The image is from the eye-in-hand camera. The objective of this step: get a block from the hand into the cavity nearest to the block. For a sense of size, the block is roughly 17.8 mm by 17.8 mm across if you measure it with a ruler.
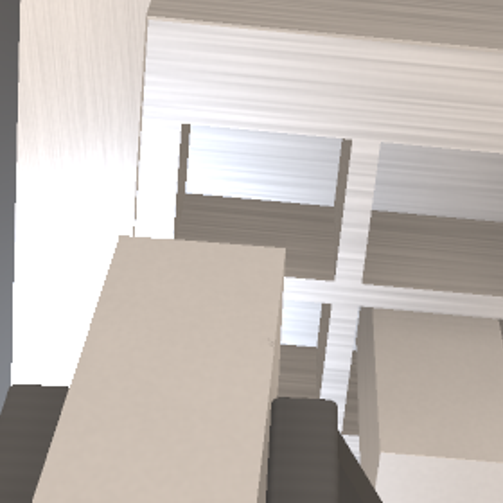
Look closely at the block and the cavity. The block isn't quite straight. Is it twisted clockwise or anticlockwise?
anticlockwise
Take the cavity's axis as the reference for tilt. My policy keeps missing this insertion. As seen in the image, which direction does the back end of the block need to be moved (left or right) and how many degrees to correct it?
Right, 2.3 degrees
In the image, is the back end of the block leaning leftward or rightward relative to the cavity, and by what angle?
Leftward, 2.3°
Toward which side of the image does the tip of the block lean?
Right
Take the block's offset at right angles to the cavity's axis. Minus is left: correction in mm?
5.6 mm
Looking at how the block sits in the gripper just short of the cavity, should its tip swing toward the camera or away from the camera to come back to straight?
Its tip should swing 1.5° away from the camera.
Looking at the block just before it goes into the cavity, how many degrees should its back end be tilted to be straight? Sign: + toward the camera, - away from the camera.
+1.5°
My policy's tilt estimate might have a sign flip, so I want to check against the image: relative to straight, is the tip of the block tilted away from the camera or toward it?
The tip is tilted toward the camera.
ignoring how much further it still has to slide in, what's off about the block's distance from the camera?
it's too close
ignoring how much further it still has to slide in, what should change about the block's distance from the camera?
make it farther
